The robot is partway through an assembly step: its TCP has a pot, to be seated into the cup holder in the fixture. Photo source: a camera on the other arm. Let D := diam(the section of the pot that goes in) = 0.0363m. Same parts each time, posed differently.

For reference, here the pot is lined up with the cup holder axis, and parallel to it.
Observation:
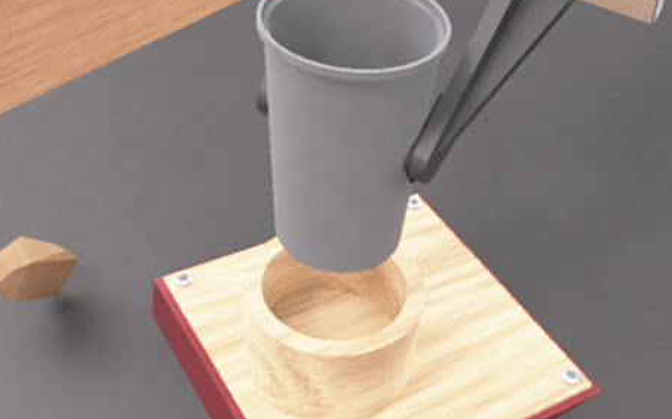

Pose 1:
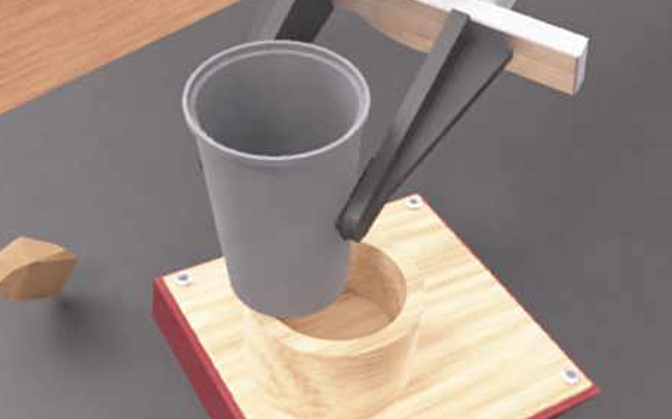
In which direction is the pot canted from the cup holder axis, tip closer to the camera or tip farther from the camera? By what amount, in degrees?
Farther, 5°
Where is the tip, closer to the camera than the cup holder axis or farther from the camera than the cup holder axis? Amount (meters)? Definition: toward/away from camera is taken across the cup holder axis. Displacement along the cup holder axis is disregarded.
Closer, 0.0008 m
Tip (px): (288, 270)
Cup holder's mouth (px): (334, 285)
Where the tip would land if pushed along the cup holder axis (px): (288, 285)

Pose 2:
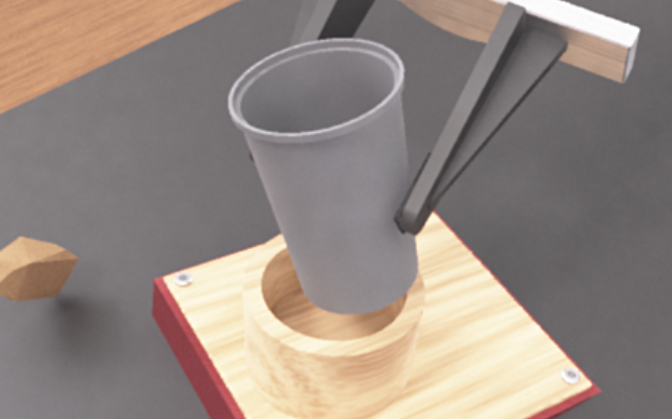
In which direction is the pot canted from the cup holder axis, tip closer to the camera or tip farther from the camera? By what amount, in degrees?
Closer, 2°
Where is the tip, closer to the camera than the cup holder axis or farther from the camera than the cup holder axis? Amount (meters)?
Farther, 0.0005 m
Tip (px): (359, 272)
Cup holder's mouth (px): (334, 285)
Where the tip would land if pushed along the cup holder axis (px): (358, 286)
